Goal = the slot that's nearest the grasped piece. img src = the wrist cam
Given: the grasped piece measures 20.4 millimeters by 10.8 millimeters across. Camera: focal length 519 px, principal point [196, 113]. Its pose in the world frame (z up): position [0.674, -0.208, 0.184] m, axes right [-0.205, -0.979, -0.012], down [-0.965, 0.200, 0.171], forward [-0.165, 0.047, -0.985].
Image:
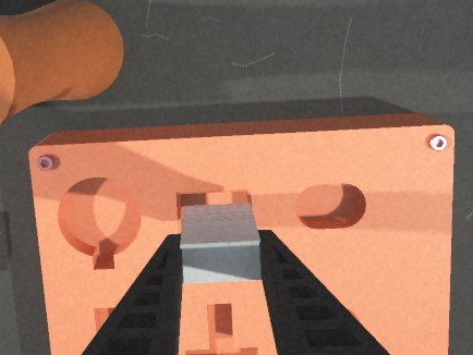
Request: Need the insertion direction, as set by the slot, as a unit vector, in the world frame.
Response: [0.00, 0.00, -1.00]

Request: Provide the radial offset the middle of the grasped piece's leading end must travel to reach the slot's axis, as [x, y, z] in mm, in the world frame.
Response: [-0.3, 0.9, 0.0]

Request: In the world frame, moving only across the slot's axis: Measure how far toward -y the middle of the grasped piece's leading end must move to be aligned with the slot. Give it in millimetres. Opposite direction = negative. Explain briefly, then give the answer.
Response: Move to the right ≈ -0.9 mm, along [-0.13, -0.99, 0.00]
Move further from the camera ≈ 0.5 mm, along [-0.99, 0.13, 0.00]
y: -0.9 × -0.99 + 0.5 × 0.13 = 1.0 mm
Answer: -1.0

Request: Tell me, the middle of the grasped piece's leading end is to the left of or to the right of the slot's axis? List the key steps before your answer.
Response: Leading end at [217, 220], slot at [214, 212]
Gap along the axis ≈ 8.7 mm
Pushed straight in, it lands at [217, 210]
Its miss has a component of 2.7 px to the right
Scale that way ≈ 3.06 px/mm
Offset = 2.7 / 3.06 = 0.9 mm
Answer: right

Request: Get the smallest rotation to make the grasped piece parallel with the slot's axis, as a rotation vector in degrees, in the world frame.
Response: [0, 0, 0]

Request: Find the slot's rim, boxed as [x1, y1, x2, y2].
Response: [179, 191, 249, 232]

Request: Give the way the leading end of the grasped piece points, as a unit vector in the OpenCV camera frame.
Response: [0.01, -0.17, 0.99]

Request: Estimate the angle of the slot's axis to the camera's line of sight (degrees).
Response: 21 deg

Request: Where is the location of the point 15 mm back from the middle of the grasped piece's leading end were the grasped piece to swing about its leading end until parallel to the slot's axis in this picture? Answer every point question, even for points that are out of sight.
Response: [219, 240]

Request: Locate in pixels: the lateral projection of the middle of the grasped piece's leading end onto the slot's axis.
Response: [215, 222]
